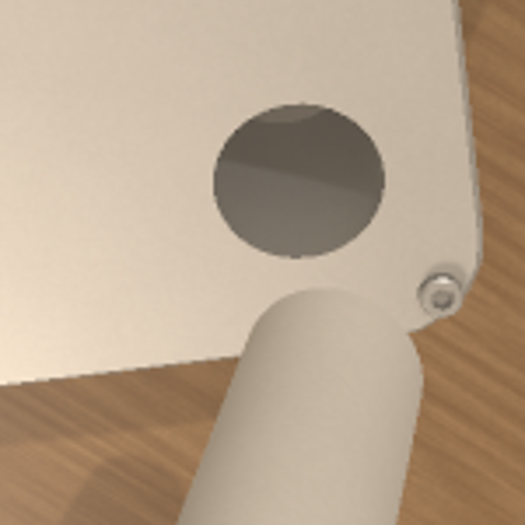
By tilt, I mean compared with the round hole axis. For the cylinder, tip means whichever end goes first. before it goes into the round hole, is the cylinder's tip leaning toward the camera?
no

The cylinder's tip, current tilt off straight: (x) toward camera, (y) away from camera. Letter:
y

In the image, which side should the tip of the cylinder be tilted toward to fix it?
Left

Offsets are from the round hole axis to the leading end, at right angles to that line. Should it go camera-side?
No.

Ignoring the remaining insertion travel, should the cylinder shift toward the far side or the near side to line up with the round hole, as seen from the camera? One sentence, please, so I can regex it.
It should shift toward the far side.

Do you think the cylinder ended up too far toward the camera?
Yes
